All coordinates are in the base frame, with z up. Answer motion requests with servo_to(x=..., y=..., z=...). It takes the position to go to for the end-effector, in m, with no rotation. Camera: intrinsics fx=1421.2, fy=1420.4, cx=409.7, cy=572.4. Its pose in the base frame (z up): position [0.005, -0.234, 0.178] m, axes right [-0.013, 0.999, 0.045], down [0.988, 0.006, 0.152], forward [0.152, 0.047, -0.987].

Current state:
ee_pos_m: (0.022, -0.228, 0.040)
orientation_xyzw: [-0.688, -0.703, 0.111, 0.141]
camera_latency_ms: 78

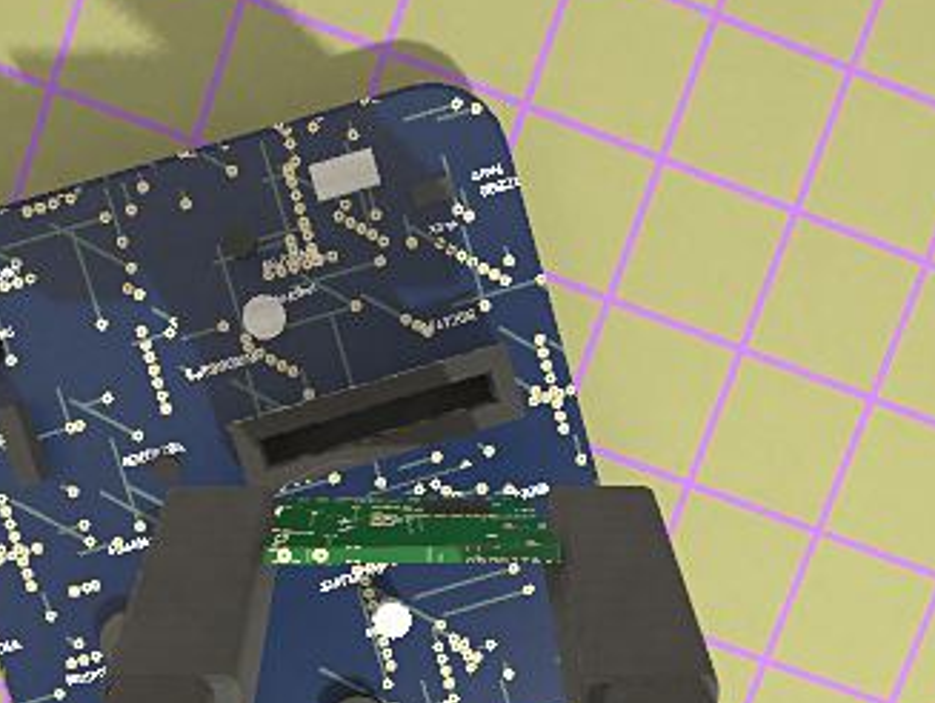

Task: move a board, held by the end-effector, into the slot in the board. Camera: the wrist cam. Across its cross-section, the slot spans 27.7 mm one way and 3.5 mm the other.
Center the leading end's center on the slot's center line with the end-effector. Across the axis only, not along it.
servo_to(x=0.013, y=-0.231, z=0.040)
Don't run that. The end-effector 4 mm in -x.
servo_to(x=0.018, y=-0.228, z=0.040)
